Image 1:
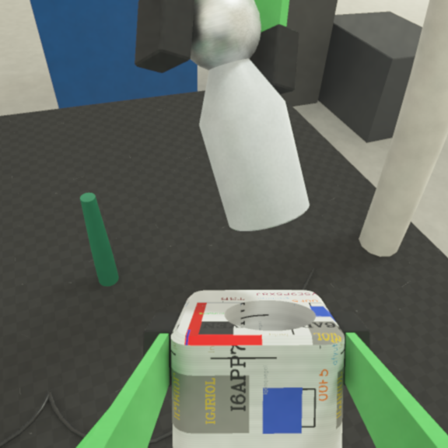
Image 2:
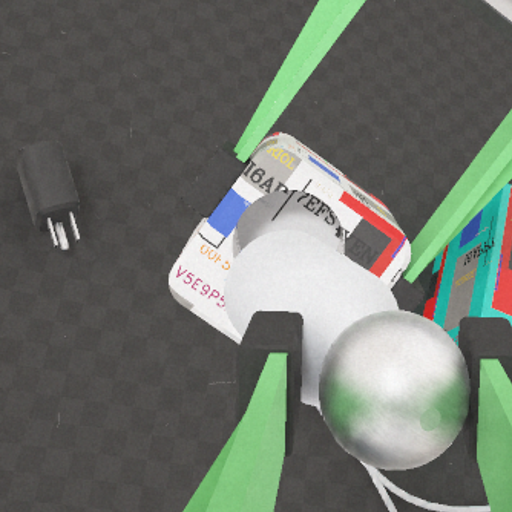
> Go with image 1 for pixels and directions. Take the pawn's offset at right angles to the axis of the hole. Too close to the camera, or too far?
Too far.
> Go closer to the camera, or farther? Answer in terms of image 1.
Closer.
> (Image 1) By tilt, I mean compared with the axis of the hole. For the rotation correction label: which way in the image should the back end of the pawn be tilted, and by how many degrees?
Right, 15°
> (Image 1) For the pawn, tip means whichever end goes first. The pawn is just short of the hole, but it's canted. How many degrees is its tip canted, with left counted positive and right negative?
-15°
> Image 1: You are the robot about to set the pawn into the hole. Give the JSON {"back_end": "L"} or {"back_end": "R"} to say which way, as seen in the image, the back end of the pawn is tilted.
{"back_end": "L"}
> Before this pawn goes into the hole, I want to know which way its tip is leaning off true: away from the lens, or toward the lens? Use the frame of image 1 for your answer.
Away from the lens
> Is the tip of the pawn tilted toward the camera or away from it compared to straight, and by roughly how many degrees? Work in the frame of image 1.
Away from the camera, 12°
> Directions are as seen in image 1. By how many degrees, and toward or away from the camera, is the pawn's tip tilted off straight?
12 degrees, away from the camera.
